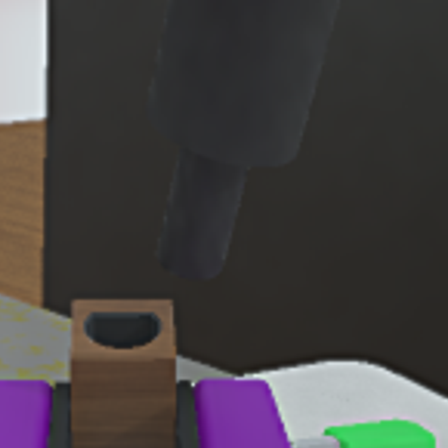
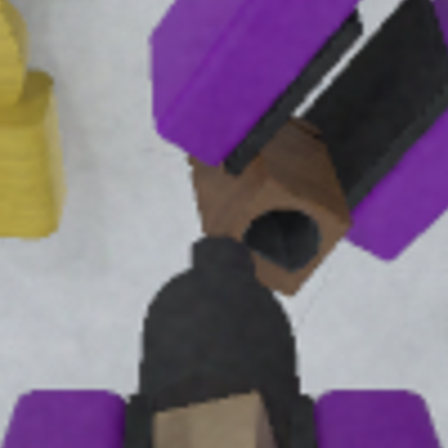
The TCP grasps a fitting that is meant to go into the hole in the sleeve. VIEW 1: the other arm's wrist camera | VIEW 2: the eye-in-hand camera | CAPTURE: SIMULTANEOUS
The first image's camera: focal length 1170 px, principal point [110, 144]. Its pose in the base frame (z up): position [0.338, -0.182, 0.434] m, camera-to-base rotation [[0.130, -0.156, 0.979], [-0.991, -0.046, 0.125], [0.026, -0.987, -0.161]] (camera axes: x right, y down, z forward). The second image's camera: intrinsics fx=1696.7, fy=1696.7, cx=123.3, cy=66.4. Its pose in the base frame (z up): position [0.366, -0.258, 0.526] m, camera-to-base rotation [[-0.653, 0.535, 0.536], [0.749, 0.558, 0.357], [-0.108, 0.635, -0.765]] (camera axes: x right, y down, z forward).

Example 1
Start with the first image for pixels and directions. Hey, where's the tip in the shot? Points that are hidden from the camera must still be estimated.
[189, 261]
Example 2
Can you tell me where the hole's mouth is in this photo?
[122, 325]
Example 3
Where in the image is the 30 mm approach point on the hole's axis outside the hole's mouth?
[120, 81]
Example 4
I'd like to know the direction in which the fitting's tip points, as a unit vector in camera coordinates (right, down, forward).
[-0.17, 0.87, 0.46]
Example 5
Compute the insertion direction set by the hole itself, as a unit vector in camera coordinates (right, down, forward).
[0.01, 0.90, 0.43]
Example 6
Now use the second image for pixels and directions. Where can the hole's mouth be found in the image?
[281, 241]
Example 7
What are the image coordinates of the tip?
[218, 265]
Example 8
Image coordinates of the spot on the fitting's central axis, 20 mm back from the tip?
[219, 359]
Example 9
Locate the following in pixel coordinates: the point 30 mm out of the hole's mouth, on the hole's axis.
[332, 416]
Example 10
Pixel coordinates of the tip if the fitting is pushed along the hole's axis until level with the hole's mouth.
[210, 230]
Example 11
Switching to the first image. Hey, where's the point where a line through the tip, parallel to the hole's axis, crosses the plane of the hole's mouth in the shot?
[188, 311]
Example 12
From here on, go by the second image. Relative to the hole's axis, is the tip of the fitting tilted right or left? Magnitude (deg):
5° right
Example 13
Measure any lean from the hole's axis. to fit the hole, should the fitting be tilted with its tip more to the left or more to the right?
left
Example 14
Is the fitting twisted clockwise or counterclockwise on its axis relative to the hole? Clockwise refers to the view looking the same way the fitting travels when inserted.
Clockwise
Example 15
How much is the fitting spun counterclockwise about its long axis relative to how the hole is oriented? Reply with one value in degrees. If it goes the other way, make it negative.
-41
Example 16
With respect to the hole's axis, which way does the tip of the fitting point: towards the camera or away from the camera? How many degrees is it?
9° away
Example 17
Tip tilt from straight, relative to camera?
9° away from the camera.
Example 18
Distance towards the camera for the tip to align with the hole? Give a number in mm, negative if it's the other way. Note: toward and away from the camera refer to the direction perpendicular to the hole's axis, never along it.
-4
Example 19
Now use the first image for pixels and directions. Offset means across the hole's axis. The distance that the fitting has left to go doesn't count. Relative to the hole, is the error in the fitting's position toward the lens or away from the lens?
Away from the lens
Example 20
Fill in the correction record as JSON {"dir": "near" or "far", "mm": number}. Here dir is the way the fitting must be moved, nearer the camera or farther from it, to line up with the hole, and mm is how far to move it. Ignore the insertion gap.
{"dir": "near", "mm": 3}
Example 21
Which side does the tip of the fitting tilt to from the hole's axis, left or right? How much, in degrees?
10° left
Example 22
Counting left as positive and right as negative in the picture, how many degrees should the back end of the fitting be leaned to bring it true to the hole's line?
10°
